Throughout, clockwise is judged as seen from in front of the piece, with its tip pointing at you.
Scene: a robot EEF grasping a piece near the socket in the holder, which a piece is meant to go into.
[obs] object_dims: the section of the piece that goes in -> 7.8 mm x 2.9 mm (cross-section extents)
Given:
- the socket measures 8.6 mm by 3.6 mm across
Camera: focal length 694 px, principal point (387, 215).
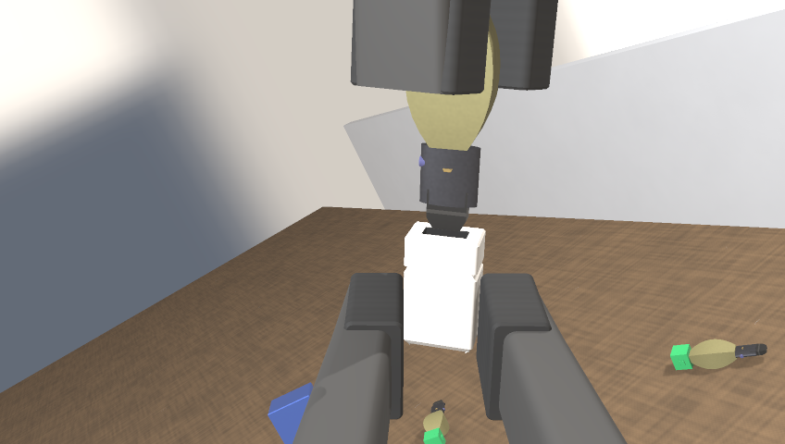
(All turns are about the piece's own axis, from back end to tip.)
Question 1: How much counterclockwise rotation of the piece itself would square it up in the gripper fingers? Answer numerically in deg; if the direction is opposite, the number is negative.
22
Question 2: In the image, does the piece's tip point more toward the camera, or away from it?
away
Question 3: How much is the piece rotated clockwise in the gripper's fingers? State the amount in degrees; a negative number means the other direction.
22
